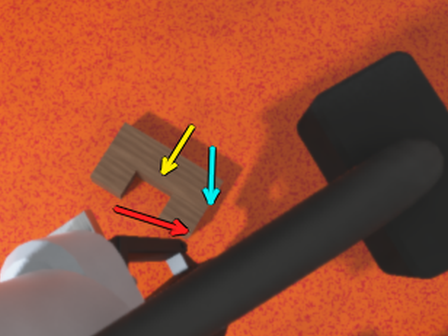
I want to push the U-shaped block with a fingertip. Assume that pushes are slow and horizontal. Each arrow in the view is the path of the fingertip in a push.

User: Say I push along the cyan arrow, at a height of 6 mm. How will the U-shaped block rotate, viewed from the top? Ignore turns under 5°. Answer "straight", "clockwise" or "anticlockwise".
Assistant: clockwise
